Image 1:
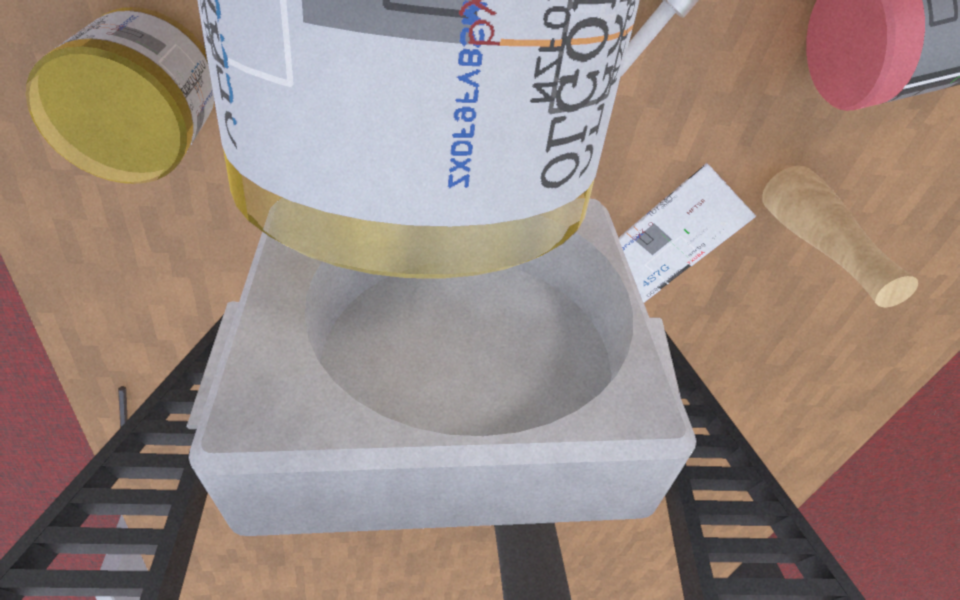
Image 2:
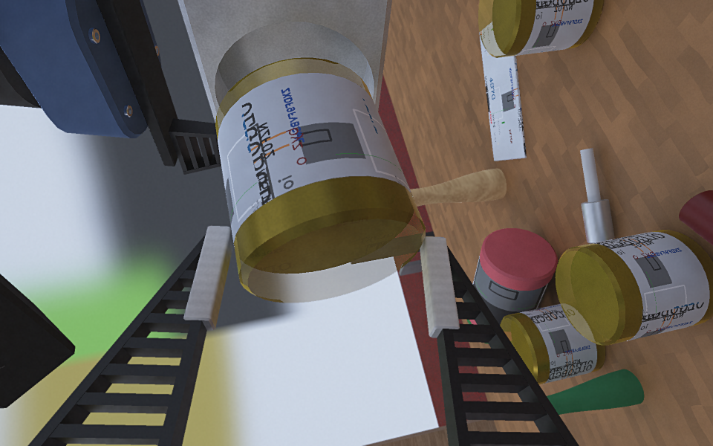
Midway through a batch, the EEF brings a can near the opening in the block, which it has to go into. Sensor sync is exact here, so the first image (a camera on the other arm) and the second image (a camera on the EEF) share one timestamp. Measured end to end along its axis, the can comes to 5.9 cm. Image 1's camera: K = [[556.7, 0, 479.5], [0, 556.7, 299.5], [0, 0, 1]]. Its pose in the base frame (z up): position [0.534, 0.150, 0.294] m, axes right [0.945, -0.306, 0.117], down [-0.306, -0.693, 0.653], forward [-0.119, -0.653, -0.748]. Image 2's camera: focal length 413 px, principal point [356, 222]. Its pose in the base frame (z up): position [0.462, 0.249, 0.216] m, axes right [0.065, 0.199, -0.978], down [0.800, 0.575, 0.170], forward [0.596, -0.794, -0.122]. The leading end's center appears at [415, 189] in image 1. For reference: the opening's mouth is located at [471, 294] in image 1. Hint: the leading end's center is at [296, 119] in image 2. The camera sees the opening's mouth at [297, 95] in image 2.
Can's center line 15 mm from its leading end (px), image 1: [419, 96]
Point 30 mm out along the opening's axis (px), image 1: [480, 161]
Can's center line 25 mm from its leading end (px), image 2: [311, 175]
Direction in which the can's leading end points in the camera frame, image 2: [-0.27, -0.84, 0.46]
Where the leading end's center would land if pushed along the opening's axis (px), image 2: [292, 74]
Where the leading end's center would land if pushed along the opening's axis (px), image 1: [418, 298]
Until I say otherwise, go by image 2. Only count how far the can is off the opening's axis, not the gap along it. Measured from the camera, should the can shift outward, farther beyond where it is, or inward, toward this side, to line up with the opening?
Outward
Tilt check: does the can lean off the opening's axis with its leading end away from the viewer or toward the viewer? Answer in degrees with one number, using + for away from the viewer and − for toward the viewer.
-4
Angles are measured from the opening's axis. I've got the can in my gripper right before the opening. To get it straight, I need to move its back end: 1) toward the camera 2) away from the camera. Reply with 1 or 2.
1
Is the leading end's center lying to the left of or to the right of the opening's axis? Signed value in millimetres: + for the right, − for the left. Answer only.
-1.1
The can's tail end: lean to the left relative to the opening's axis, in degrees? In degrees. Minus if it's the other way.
-8
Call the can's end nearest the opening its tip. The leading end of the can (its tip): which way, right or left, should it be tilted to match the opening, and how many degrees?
Right, 8°
